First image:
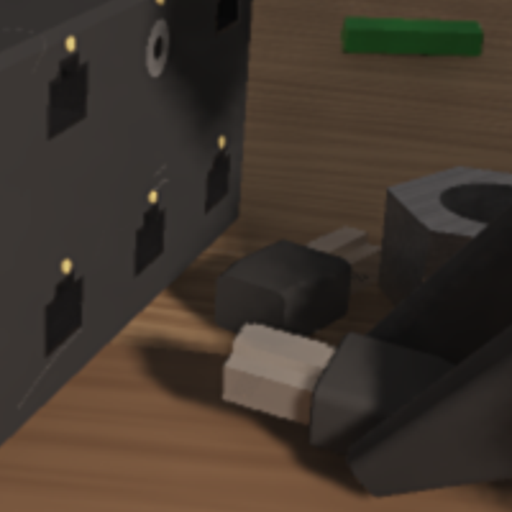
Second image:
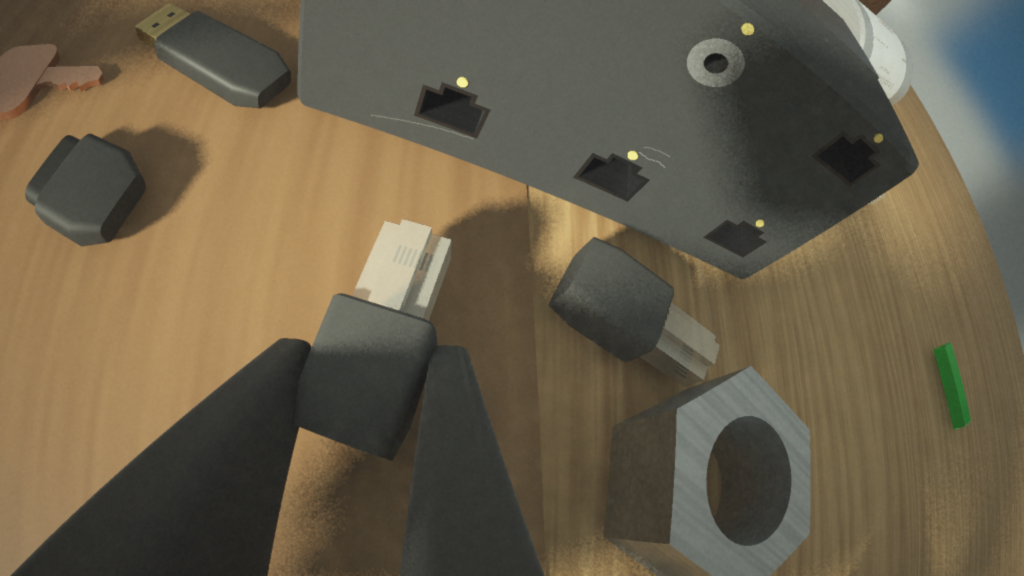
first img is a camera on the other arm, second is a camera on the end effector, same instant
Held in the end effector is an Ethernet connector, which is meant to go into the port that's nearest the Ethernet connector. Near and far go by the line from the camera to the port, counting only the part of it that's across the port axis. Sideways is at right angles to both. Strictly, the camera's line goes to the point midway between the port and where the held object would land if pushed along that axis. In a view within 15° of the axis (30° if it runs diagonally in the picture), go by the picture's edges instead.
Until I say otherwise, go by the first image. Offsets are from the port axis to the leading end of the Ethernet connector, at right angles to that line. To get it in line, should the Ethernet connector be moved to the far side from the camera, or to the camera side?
To the camera side, 3.8 mm.
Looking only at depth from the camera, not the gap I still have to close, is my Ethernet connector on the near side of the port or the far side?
It's on the far side.
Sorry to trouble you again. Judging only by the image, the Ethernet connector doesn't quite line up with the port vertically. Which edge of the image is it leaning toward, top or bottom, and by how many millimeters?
Bottom, 1.4 mm
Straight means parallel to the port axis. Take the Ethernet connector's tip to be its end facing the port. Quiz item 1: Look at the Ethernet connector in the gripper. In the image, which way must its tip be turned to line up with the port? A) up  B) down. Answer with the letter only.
B
